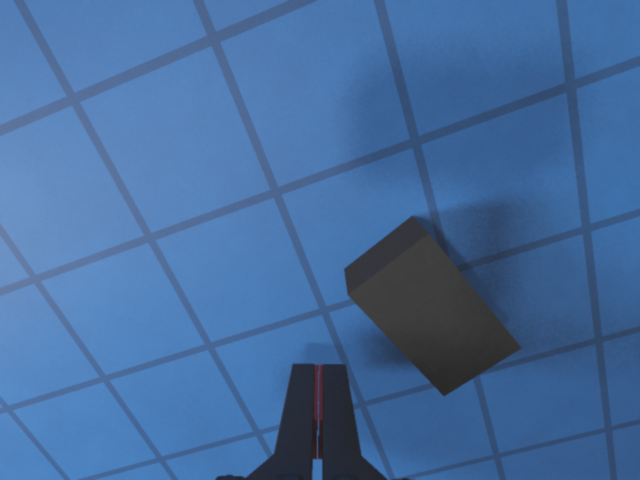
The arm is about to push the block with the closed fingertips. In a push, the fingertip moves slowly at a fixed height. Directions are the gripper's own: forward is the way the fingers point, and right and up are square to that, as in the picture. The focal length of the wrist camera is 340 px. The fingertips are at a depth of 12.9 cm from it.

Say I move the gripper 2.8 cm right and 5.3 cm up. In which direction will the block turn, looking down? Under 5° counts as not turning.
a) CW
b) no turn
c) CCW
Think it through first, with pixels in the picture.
The push goes from (318, 382) to (406, 254).
In the picture, it goes mostly up.
The center of mass is at (428, 306). Projected to the push's height, it's at (431, 312).
The push's line passes left of the center of mass.
Pushing up, left of the center of mass, turns it clockwise.
Answer: a

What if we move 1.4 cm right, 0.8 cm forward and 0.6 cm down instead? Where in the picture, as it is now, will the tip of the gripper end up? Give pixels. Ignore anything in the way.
(354, 381)

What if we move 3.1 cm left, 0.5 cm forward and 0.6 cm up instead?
(238, 358)
